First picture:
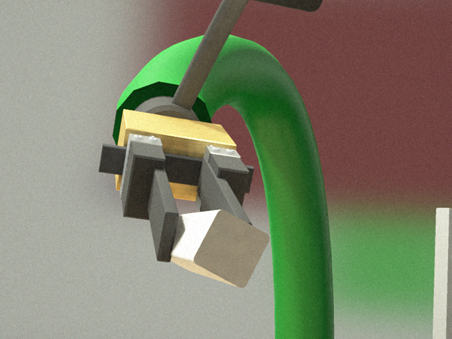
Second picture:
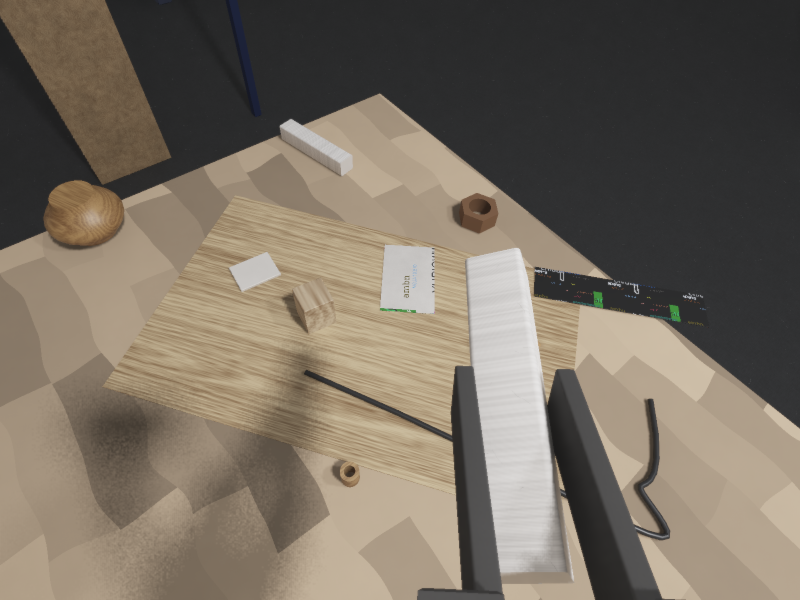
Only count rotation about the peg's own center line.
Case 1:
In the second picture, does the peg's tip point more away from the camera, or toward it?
Away
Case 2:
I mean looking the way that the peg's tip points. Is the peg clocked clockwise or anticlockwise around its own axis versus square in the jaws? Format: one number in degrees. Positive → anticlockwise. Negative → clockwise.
21
